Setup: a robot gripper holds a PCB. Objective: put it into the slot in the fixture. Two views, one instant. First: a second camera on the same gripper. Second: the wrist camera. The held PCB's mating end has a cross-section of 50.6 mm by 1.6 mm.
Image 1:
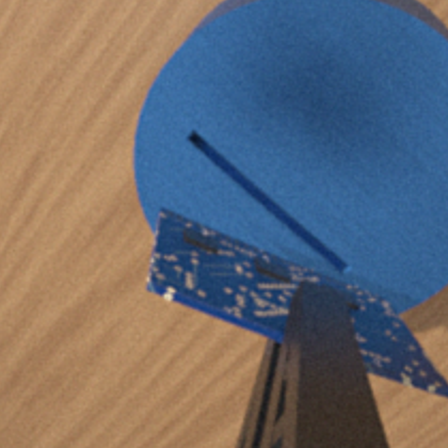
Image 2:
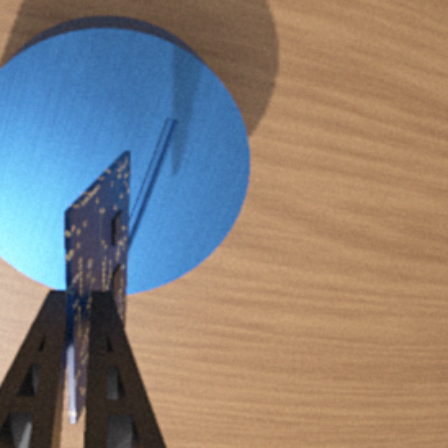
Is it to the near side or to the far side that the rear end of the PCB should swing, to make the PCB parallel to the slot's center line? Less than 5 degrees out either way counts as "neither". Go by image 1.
Far side
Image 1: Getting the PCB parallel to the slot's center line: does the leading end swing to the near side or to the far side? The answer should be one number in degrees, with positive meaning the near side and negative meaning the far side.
+15.1
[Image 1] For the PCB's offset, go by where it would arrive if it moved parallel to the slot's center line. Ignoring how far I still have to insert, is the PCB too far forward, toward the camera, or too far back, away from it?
It's too far forward.
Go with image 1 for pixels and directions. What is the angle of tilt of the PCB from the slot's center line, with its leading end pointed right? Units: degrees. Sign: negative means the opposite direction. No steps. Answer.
-9.3
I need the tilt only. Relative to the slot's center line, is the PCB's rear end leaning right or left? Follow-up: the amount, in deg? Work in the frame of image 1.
Right, 9.3 degrees
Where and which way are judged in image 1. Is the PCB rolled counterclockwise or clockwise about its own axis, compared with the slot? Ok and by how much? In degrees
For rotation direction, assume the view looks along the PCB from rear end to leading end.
Counterclockwise, 17.6 degrees
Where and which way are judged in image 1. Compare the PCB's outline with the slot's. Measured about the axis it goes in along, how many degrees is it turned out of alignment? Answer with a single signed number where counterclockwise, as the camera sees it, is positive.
+17.6 degrees
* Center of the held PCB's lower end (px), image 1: x=277, y=259
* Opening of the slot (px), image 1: x=269, y=207
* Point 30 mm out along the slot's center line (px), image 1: x=256, y=275
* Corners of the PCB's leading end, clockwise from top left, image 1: x=164, y=207, x=385, y=298, x=382, y=304, x=160, y=214
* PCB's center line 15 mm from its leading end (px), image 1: x=287, y=286
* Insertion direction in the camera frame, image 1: [0.00, -0.34, 0.94]
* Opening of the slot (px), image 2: x=144, y=196
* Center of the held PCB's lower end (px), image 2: x=125, y=245
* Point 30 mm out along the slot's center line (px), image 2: x=150, y=247
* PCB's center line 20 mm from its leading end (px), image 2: x=101, y=282
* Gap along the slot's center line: 31.6 mm
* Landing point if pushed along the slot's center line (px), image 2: x=122, y=192
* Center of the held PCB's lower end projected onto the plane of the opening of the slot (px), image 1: x=288, y=188
